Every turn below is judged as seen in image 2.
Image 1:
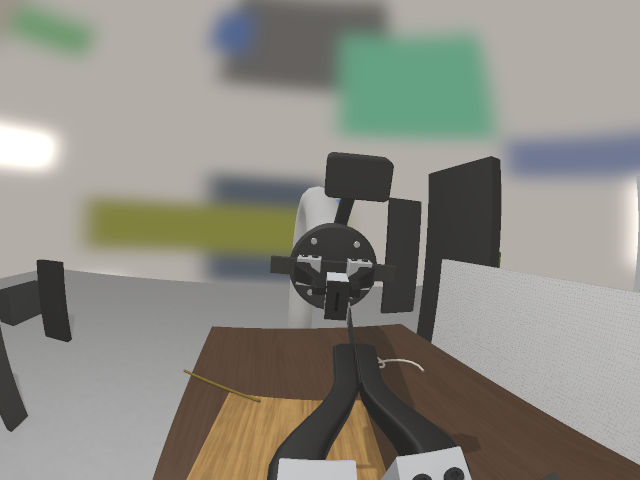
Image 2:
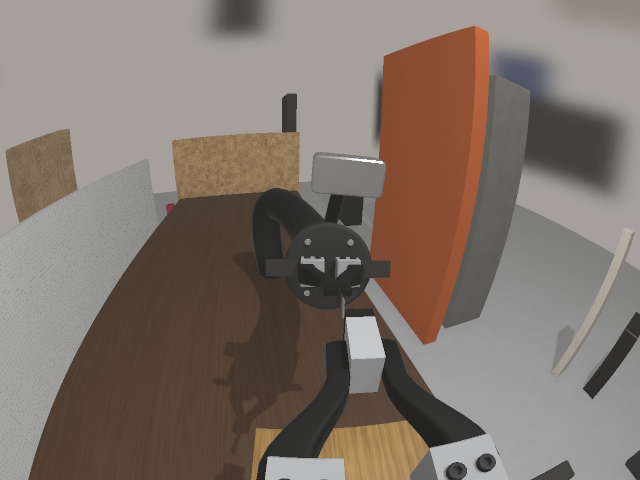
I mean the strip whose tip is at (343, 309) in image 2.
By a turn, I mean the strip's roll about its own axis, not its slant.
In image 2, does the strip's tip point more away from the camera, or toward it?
toward
